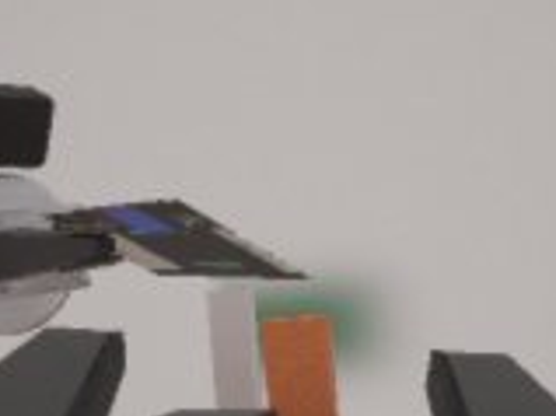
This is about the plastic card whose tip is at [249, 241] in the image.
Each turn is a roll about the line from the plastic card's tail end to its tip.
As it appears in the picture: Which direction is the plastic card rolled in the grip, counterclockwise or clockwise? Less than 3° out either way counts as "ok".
clockwise

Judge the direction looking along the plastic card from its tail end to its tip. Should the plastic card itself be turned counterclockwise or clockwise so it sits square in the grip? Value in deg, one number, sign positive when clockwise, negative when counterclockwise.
30
